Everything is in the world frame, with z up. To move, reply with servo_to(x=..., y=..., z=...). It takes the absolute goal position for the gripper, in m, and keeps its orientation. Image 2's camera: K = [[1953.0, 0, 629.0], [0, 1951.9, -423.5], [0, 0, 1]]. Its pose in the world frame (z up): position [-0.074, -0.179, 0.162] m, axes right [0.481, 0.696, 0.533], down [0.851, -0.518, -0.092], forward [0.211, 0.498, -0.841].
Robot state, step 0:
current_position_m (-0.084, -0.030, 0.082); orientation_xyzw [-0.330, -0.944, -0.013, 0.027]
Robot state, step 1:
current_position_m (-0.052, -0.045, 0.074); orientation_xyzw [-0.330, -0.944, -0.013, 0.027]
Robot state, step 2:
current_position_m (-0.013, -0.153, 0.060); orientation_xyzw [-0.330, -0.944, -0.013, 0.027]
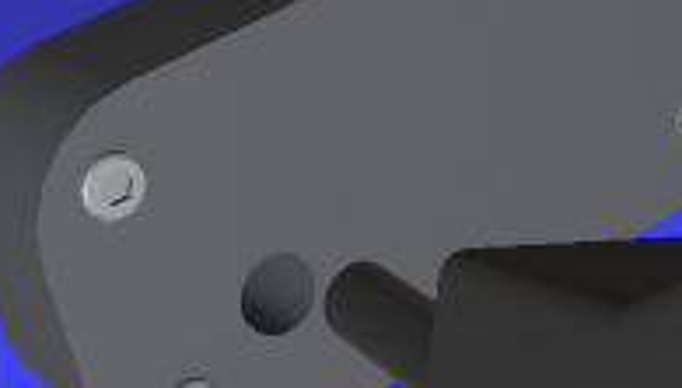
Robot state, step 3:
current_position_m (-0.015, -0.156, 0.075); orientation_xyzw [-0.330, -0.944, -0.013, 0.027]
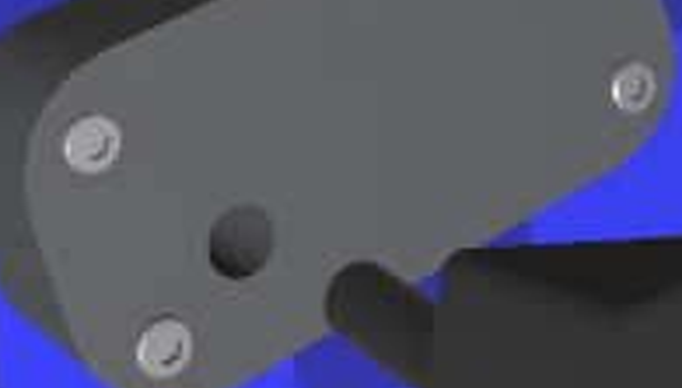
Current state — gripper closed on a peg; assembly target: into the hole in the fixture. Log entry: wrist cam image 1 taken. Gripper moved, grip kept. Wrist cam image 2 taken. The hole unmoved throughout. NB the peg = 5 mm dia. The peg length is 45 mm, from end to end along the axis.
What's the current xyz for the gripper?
(-0.015, -0.156, 0.075)
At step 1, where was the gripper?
(-0.052, -0.045, 0.074)
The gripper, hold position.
servo_to(x=-0.015, y=-0.156, z=0.075)
